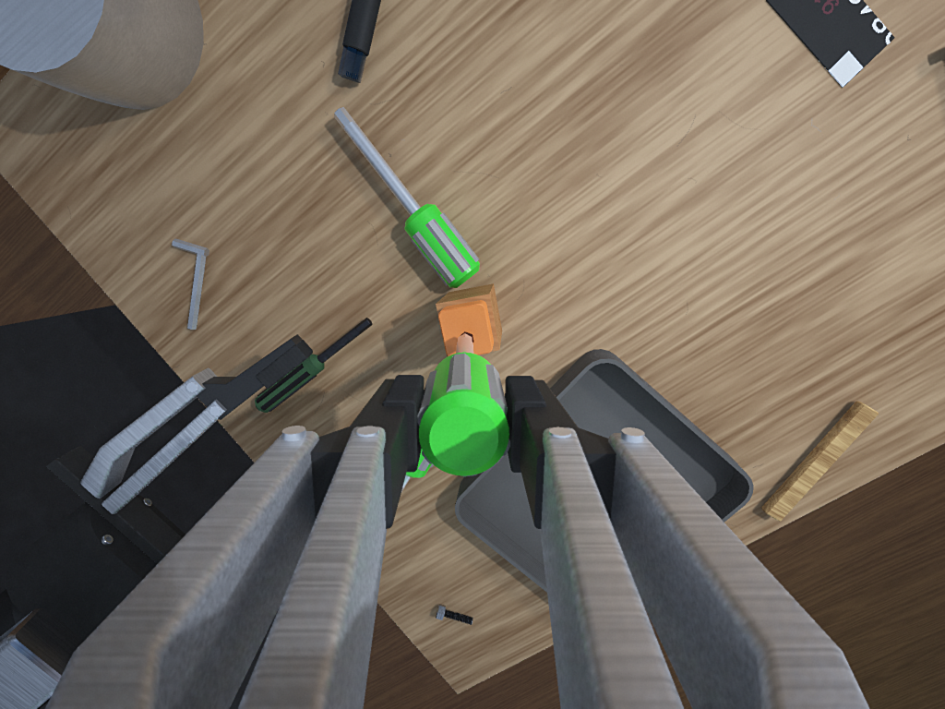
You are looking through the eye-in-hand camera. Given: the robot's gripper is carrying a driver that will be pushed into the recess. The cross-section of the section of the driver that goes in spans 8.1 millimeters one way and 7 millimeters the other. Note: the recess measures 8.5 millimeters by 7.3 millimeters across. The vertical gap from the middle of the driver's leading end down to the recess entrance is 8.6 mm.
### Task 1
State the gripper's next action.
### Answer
Tilt the driver's rear end 5.7° to the left, pivoting on its tip. Twist it 11.7° anticlockwise, as seen from its rear end. Move the driver 1.1 mm toward the bottom of the picture. Then guide it straight in.
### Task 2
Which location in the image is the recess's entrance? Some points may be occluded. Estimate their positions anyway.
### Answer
(466, 339)
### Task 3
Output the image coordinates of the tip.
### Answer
(464, 340)
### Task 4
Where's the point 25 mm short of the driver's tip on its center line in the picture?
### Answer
(464, 352)
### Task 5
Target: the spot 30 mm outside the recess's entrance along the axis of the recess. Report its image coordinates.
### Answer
(460, 353)
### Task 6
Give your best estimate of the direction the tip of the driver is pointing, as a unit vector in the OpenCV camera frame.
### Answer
[-0.01, -0.23, 0.97]
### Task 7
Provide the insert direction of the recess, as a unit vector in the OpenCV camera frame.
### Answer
[0.09, -0.25, 0.96]
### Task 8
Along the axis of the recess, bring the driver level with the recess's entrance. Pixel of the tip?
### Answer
(466, 337)
